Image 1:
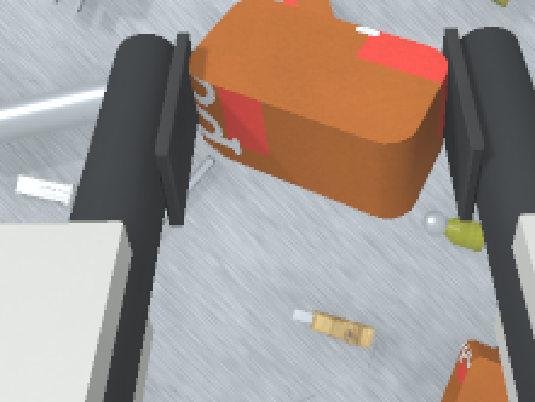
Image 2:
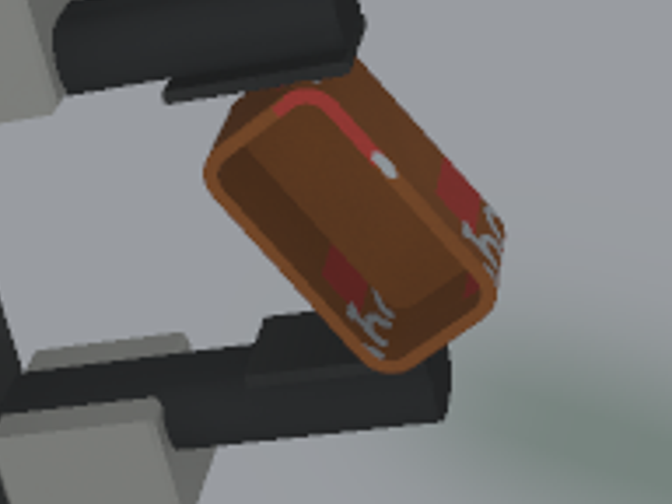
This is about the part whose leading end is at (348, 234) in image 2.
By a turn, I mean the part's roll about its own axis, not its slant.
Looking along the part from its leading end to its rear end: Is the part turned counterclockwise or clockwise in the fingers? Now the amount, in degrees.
28° counterclockwise

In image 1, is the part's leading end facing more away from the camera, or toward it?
away

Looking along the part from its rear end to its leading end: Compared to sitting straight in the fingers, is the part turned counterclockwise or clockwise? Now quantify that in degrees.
28° clockwise

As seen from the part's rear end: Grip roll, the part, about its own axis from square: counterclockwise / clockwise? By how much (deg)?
28° clockwise

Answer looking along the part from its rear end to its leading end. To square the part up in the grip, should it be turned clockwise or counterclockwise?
counterclockwise
